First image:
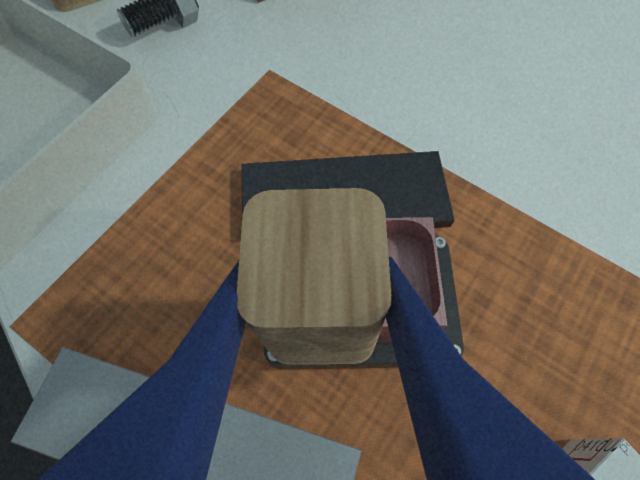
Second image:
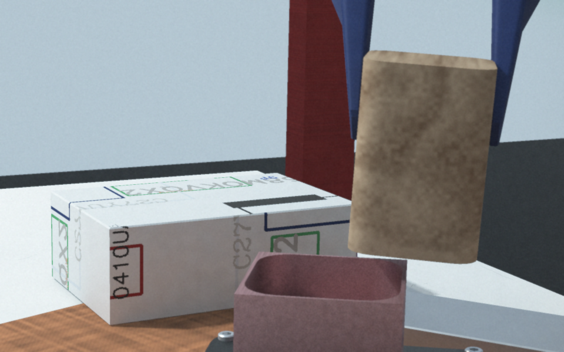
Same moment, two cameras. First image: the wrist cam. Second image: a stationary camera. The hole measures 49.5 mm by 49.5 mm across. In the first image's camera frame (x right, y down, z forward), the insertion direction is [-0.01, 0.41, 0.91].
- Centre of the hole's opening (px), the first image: [382, 269]
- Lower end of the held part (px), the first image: [321, 311]
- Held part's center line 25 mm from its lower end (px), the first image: [319, 293]
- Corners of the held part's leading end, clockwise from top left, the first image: [272, 264], [370, 263], [375, 363], [268, 364]
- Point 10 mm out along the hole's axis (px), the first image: [385, 261]
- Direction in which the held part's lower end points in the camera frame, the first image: [0.03, 0.40, 0.91]
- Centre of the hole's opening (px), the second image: [325, 275]
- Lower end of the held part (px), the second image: [413, 243]
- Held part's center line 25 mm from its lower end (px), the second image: [419, 172]
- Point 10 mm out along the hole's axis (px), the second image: [326, 246]
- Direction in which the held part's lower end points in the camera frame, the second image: [-0.07, 0.98, 0.20]
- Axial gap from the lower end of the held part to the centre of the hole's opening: 7 mm
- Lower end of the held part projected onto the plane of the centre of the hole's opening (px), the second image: [412, 263]
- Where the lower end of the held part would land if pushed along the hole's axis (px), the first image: [321, 316]
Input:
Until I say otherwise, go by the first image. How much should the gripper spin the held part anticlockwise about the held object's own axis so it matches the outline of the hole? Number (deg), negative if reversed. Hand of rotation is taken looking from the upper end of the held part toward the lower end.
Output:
+1
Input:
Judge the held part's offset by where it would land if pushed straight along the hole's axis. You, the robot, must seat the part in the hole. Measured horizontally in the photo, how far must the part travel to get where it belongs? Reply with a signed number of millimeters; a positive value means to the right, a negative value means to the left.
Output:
+21 mm
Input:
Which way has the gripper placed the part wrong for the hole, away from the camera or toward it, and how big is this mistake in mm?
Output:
Toward the camera, 28 mm.
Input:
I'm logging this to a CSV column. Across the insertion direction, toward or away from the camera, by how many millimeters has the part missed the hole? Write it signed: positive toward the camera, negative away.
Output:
28
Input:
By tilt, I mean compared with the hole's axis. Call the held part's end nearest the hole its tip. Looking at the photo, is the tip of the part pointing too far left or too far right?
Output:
It's pointing too far right.
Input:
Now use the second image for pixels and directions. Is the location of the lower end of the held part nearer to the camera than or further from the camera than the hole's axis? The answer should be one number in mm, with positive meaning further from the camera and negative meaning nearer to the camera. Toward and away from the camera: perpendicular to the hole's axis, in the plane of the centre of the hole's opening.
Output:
+20
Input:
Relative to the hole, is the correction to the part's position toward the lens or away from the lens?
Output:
Toward the lens
